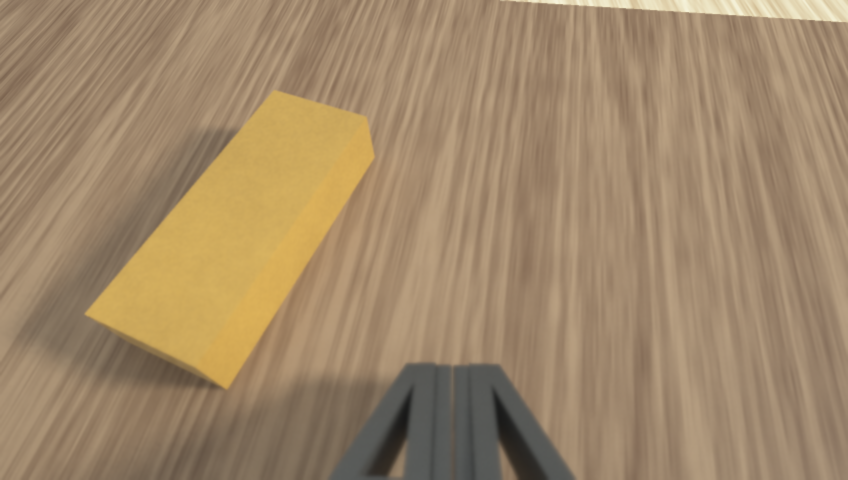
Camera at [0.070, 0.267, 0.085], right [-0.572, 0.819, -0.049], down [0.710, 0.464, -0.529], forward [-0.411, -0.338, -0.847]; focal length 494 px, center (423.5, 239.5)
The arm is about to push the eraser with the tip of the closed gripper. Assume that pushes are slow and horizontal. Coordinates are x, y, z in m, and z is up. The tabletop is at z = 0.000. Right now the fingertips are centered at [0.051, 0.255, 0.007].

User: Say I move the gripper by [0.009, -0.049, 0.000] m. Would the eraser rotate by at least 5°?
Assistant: Yes.

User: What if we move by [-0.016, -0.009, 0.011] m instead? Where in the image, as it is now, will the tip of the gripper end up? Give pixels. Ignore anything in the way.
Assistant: [461, 248]
